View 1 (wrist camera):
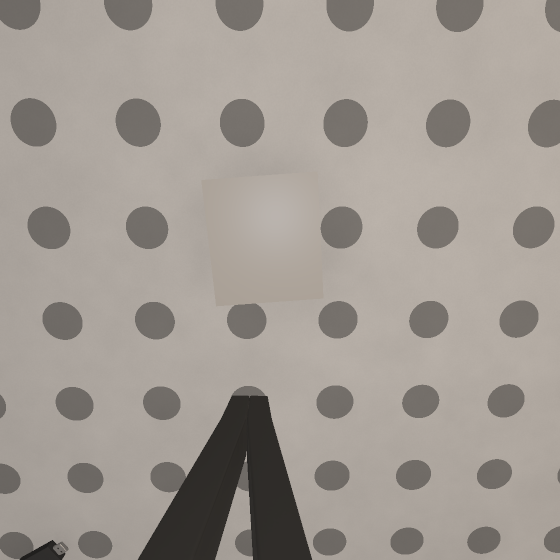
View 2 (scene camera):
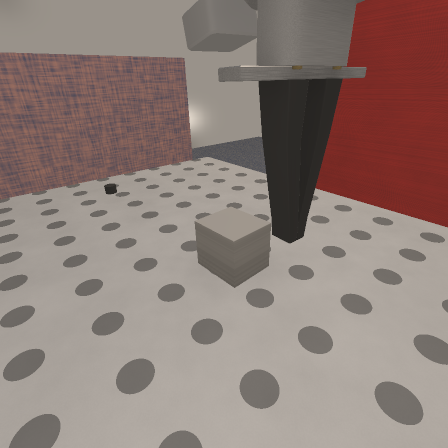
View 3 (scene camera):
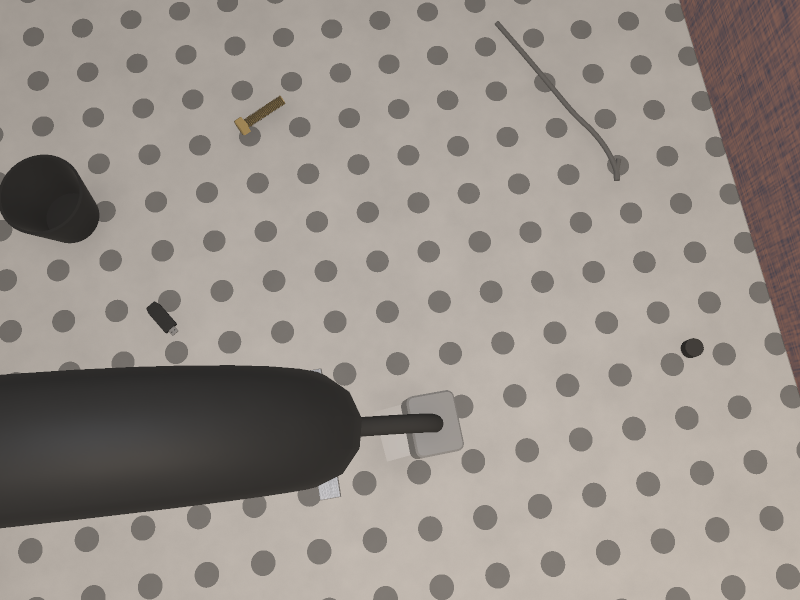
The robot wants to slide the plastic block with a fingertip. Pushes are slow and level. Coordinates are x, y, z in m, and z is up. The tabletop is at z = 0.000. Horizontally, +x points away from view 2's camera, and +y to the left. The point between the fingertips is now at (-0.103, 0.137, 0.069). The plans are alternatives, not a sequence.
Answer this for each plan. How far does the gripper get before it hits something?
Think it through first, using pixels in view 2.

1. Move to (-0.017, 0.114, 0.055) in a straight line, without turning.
Path of the gripper's tip: (287, 235) to (291, 205)
Height above the table: 0.069 m to 0.055 m
Nothing is in the way.
Answer: All the way

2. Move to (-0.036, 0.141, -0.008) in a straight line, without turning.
Path of the gripper's tip: (287, 235) to (265, 267)
Height above the table: 0.069 m to -0.008 m
After 0.067 m, a finger hits the plastic block at (256, 229).
Answer: About 0.067 m

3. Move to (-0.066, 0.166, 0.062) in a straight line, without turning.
Path of the gripper's tip: (287, 235) to (244, 221)
Height above the table: 0.069 m to 0.062 m
Nothing is in the way.
Answer: All the way

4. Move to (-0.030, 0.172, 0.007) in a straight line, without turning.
Path of the gripper's tip: (287, 235) to (237, 253)
Height above the table: 0.069 m to 0.007 m
After 0.046 m, a finger hits the plastic block at (246, 235).
Answer: About 0.046 m

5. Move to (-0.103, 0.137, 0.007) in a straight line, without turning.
Path of the gripper's tip: (287, 235) to (281, 299)
Height above the table: 0.069 m to 0.007 m
Nothing is in the way.
Answer: All the way
